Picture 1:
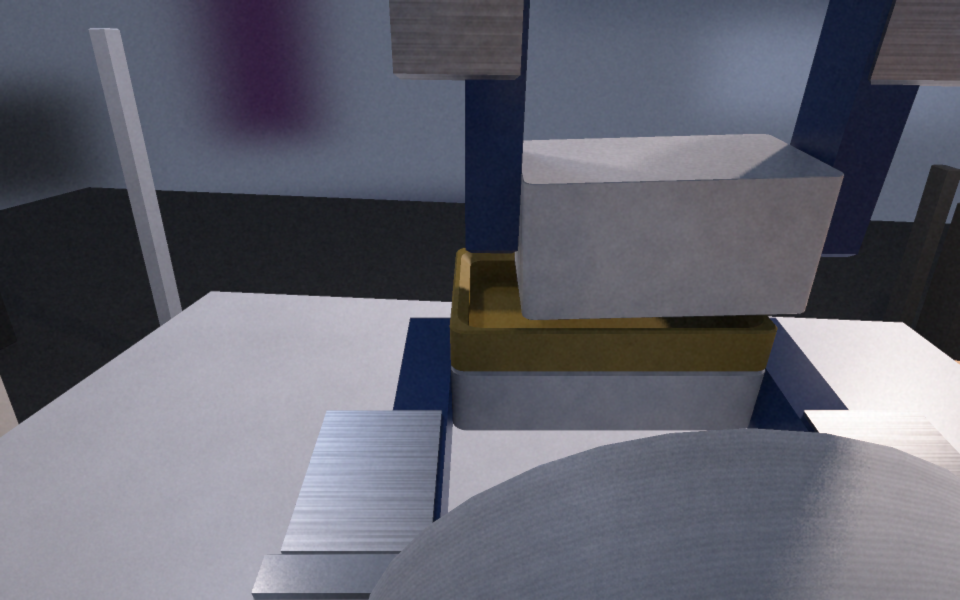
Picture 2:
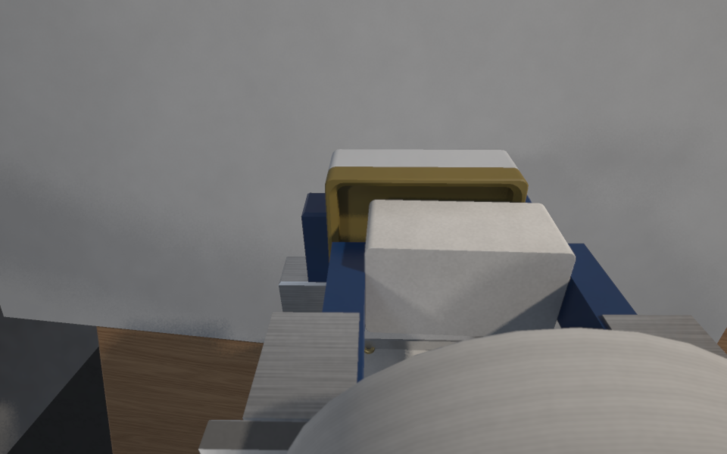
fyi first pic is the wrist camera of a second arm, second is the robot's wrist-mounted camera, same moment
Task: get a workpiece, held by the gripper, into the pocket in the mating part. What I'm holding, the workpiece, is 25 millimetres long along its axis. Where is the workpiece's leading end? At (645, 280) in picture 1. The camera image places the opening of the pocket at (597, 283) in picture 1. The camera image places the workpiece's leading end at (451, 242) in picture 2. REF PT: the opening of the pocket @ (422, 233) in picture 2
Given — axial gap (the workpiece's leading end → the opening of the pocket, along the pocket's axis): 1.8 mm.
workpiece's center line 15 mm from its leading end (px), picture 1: (654, 209)
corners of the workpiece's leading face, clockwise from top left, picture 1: (514, 253), (743, 248), (809, 313), (522, 320)
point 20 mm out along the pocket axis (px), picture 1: (608, 189)
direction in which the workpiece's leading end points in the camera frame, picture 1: [0.03, 0.87, 0.49]
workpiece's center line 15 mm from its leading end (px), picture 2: (457, 271)
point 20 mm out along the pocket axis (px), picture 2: (428, 272)
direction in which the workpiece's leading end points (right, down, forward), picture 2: [0.06, -0.52, 0.85]
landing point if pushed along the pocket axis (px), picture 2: (450, 239)
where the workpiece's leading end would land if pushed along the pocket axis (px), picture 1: (643, 288)

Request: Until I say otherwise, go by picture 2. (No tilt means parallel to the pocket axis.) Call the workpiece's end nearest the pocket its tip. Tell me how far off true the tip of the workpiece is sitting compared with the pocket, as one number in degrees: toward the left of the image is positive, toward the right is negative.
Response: -2°

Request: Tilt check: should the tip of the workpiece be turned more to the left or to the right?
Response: left

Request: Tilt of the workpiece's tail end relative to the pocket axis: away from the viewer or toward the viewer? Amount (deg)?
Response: 0 degrees

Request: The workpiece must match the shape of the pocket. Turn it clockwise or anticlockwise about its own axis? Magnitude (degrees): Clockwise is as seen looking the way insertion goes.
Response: 0 degrees

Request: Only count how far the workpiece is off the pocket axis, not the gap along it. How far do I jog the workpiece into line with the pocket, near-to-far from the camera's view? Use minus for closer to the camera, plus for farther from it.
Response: -4 mm

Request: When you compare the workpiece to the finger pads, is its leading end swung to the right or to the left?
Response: right
